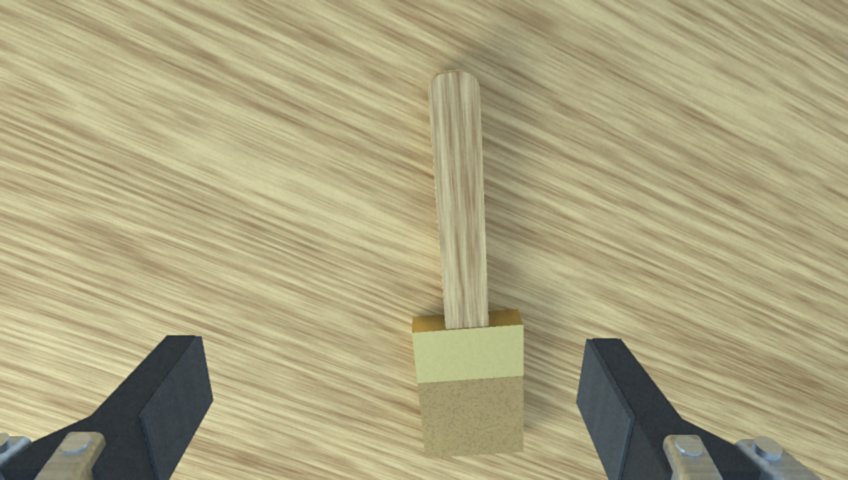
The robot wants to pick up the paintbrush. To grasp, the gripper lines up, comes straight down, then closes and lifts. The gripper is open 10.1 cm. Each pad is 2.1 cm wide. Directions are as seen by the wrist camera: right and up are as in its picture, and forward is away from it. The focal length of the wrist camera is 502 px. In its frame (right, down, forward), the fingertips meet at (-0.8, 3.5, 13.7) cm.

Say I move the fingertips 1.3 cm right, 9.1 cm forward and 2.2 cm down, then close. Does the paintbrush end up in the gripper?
Yes

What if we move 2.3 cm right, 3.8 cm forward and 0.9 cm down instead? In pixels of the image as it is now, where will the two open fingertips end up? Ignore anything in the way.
(322, 365) and (612, 367)

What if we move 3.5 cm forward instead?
(252, 342) and (548, 344)

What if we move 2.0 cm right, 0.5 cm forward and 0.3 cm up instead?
(286, 353) and (645, 355)

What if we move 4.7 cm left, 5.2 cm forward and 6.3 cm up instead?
(142, 165) and (412, 168)

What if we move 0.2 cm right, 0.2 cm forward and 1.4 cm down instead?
(218, 418) and (583, 420)

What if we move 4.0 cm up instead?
(208, 219) and (580, 223)

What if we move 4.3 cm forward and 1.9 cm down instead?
(260, 392) and (543, 393)
